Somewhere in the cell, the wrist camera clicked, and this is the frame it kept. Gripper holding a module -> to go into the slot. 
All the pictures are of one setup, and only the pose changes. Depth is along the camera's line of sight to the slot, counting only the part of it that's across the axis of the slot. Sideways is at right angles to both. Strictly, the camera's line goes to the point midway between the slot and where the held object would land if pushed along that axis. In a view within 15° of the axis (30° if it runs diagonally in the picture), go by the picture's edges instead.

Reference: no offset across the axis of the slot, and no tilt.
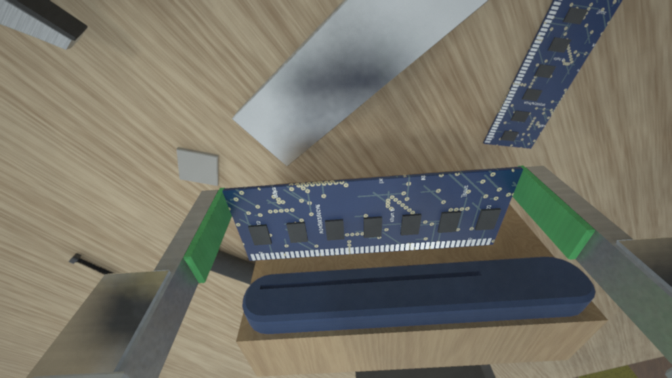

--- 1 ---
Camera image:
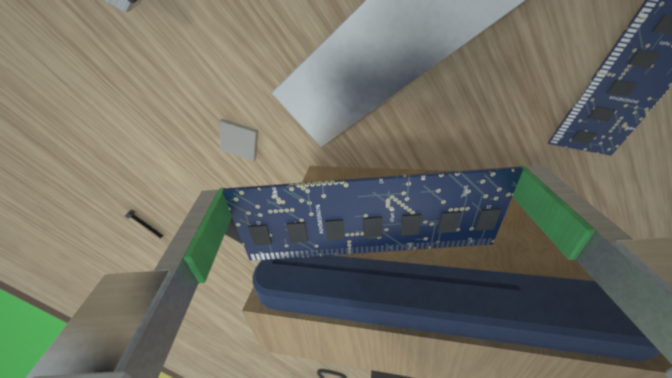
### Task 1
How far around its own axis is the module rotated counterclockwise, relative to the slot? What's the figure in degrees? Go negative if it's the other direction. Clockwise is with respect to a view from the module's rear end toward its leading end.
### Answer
12

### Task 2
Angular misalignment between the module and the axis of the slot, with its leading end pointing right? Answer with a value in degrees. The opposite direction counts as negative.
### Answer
0

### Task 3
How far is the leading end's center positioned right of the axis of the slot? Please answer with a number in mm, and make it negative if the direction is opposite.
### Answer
-6.9

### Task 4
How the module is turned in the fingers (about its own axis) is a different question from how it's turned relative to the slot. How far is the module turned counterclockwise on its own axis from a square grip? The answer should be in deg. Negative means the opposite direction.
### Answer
0

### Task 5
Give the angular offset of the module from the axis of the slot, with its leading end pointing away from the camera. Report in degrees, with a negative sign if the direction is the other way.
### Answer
0
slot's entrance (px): (385, 273)
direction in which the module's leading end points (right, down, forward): [0.07, 0.80, 0.60]

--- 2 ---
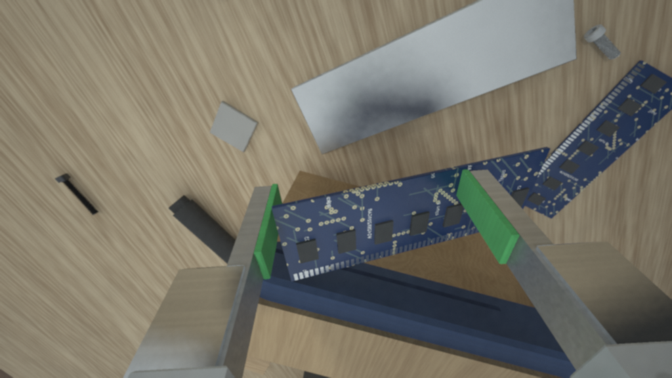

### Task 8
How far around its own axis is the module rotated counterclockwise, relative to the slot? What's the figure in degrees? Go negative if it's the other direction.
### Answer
22

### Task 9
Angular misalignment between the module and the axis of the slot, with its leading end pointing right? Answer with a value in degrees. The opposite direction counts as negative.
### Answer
12

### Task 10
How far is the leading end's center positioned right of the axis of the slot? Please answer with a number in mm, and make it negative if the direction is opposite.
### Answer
3.0

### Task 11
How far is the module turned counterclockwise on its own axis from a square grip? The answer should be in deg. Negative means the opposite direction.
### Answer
13

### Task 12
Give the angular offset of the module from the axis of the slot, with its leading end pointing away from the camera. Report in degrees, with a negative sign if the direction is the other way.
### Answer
14
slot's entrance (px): (387, 279)
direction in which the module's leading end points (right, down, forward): [0.07, 0.80, 0.60]

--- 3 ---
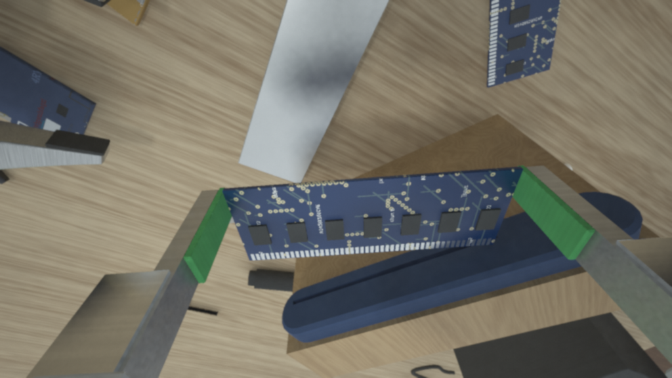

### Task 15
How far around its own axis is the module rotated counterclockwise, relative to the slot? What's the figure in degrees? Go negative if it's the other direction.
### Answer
0

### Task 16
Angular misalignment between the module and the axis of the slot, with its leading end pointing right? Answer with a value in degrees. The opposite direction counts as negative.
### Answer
-23

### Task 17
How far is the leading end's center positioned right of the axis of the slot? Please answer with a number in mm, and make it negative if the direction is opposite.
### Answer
0.1

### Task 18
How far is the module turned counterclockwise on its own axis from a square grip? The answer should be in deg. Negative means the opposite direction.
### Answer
0
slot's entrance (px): (383, 272)
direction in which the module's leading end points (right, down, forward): [0.07, 0.80, 0.60]

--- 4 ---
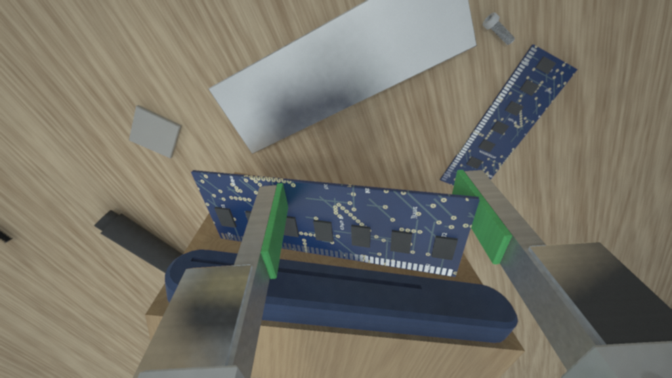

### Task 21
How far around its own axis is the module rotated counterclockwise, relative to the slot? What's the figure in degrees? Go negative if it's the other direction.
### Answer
-16

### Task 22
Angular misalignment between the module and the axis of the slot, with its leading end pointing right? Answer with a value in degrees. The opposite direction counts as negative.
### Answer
15

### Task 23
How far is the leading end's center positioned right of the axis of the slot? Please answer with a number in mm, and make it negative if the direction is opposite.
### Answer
3.5

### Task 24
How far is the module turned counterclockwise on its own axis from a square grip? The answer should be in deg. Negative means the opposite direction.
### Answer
-16

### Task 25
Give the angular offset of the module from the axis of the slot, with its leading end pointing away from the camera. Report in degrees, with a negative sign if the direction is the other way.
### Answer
9
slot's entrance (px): (312, 273)
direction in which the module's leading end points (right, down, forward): [0.07, 0.80, 0.60]

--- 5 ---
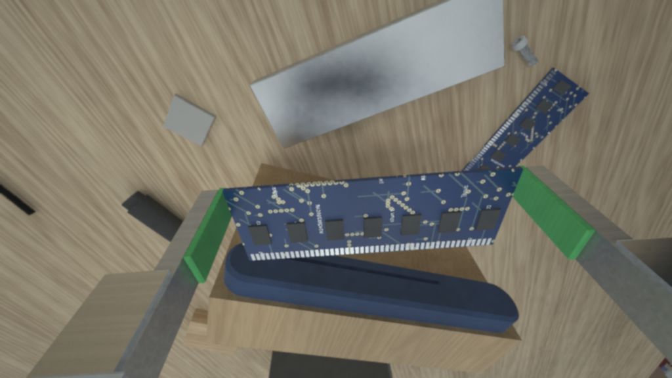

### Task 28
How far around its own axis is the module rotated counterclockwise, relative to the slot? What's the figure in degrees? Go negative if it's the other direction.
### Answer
0

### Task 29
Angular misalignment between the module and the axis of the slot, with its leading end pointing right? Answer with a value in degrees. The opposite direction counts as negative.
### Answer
17

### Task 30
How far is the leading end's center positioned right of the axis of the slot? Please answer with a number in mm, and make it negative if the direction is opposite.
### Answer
4.7

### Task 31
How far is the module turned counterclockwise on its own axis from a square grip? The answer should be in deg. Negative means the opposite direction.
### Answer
0

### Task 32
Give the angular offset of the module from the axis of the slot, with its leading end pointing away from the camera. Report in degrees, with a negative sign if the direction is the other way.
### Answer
11
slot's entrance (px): (349, 267)
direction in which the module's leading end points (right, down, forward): [0.07, 0.80, 0.60]

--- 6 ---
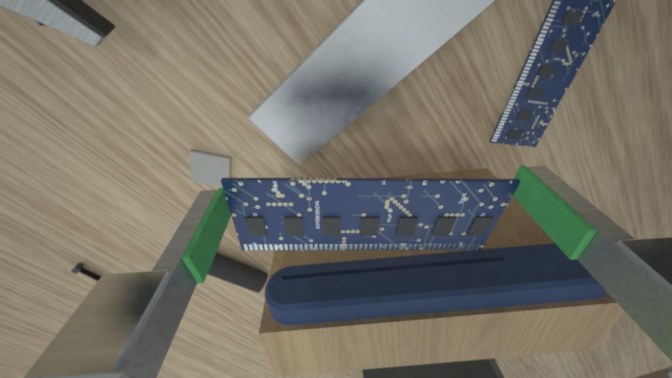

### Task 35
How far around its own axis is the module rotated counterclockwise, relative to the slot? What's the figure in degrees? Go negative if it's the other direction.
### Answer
-2

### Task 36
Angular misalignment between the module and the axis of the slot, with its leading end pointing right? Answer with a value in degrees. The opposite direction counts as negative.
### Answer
-7

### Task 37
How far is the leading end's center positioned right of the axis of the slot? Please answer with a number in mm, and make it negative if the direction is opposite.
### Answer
-12.6

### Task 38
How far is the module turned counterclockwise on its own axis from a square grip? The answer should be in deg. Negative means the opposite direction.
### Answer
0

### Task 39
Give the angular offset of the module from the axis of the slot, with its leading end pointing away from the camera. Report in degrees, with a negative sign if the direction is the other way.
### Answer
6
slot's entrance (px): (392, 268)
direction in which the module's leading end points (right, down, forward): [-0.02, 0.77, 0.64]

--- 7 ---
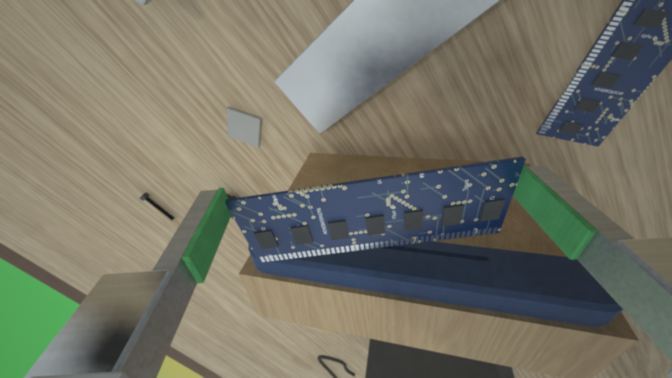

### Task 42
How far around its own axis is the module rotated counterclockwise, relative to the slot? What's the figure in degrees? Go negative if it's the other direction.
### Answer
14

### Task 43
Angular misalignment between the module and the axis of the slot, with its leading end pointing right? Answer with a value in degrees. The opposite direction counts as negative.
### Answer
4

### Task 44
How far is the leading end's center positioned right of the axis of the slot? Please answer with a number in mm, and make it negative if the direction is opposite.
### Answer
2.9

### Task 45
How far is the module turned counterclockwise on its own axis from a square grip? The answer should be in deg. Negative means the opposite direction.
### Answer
0

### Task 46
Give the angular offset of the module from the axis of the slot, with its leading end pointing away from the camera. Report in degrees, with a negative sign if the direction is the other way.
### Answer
4
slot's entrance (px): (368, 244)
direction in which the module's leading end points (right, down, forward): [0.16, 0.75, 0.65]
